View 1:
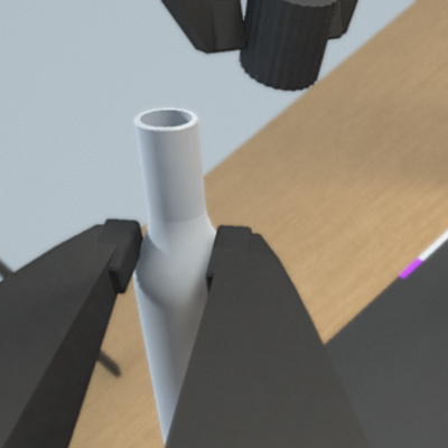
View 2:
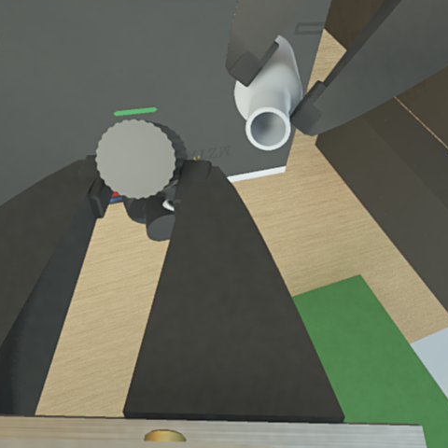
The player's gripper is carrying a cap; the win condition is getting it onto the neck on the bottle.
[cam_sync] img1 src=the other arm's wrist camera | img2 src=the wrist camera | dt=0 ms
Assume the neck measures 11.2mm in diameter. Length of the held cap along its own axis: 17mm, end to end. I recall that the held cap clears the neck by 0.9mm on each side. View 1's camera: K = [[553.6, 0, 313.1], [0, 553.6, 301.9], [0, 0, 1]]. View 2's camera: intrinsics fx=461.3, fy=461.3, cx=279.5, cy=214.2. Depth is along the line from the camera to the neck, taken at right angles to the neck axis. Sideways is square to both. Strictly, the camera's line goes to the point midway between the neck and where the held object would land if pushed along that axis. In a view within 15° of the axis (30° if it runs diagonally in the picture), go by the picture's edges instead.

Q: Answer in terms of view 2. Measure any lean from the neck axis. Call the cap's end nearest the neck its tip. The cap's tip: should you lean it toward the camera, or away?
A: toward

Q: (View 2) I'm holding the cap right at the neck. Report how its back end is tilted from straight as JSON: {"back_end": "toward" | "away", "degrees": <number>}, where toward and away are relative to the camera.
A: {"back_end": "toward", "degrees": 20}

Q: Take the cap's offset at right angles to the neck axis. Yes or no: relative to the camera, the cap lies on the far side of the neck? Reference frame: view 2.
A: Yes

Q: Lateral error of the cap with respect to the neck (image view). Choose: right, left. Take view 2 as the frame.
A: Left

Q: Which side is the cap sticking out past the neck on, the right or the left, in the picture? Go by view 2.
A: left

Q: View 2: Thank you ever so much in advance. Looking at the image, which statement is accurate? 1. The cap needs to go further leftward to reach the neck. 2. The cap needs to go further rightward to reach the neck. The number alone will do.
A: 2
